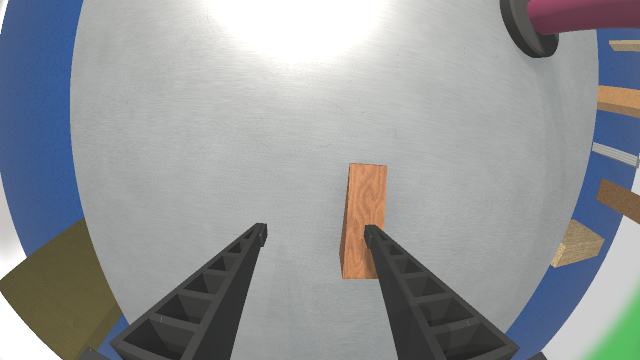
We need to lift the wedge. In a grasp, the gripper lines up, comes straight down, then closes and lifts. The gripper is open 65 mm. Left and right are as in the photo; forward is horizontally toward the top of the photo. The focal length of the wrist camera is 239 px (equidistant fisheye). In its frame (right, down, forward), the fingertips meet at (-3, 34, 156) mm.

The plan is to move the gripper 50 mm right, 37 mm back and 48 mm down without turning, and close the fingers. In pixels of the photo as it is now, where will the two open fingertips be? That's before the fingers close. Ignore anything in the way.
(335, 238) and (402, 237)

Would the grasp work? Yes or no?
Yes
